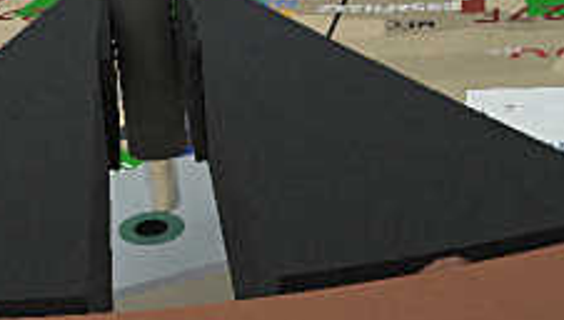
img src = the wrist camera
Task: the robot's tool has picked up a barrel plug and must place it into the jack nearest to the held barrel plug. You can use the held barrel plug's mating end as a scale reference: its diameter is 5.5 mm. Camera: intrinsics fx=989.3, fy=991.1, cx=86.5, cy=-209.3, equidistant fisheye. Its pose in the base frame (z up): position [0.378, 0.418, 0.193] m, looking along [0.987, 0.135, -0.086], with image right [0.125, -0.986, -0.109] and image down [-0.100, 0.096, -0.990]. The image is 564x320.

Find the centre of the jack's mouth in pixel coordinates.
(151, 228)
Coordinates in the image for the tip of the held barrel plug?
(164, 207)
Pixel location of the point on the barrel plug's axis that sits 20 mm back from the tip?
(152, 97)
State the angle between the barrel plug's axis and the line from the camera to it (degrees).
61.7
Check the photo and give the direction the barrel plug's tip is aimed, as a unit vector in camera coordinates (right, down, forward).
[0.12, 0.99, 0.07]
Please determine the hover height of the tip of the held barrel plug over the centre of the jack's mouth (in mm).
8.0
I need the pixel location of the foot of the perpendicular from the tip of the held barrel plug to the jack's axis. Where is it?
(147, 188)
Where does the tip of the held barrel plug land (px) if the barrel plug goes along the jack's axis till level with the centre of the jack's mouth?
(168, 247)
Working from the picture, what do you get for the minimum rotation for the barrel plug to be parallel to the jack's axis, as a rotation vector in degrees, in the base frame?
[1, -1, 0]
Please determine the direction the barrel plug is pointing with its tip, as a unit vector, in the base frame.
[-0.02, -0.02, -1.00]
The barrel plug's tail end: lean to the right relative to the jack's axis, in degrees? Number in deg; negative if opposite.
-0.9
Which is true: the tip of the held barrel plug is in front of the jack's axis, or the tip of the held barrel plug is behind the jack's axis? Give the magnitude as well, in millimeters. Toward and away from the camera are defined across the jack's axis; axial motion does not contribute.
7.2 mm in front
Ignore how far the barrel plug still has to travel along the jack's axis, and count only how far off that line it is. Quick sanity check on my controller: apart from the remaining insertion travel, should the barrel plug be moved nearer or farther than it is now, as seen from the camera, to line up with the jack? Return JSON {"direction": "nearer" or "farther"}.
{"direction": "farther"}
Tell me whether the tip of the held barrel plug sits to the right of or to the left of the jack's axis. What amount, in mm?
2.6 mm right
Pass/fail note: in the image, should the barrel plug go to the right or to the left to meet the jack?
To the left
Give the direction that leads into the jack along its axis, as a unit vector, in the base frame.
[0.00, 0.00, -1.00]
